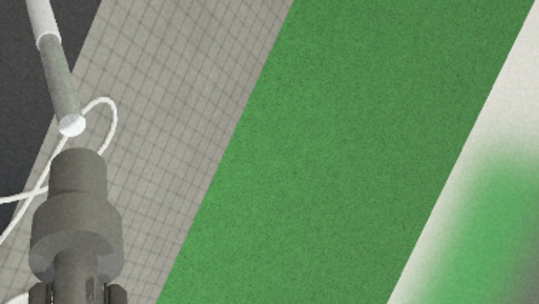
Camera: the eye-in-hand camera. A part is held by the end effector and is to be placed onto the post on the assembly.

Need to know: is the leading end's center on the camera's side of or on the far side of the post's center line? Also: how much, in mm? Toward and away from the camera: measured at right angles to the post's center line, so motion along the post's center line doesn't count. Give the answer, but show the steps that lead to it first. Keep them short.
Leading end at (78, 169), post at (72, 125)
Gap along the axis ≈ 21.2 mm
Pushed straight on, it lands at (67, 130)
Its miss has a component of 4.0 px away from the camera
Scale that way ≈ 2.28 px/mm
Offset = 4.0 / 2.28 = 1.8 mm
Final answer: 1.8 mm to the far side
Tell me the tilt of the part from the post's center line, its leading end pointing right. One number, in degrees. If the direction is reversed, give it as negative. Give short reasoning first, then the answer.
Leading end at (78, 169)
50 mm back along its center line: (75, 294)
If it were straight, that would be at (111, 292)
The difference has a component of 35.3 px left
At about 3.83 px/mm, that's 35.3 / 3.83 = 9.2 mm
Its back end leans asin(9.2 / 50) = 11° that way, so its leading end points right
Final answer: 11
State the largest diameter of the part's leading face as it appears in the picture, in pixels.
57
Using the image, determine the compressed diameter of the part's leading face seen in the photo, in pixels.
43
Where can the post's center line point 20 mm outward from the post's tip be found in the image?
(82, 161)
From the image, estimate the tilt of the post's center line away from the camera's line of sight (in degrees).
37
